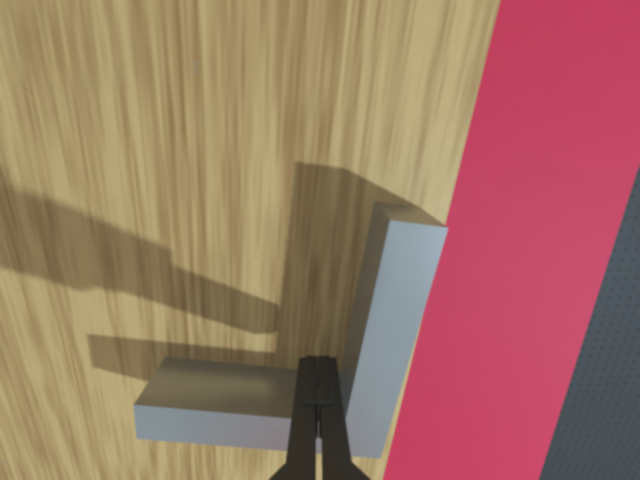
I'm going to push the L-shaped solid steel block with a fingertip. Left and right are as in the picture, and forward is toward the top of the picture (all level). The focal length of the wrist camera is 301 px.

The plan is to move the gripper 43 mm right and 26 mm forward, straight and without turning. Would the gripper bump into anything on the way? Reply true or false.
true

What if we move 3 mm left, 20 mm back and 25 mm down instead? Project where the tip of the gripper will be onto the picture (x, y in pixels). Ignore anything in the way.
(312, 367)

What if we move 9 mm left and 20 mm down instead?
(301, 345)

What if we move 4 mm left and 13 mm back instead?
(310, 391)

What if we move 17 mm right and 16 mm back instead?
(351, 396)

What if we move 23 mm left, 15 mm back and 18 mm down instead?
(277, 370)
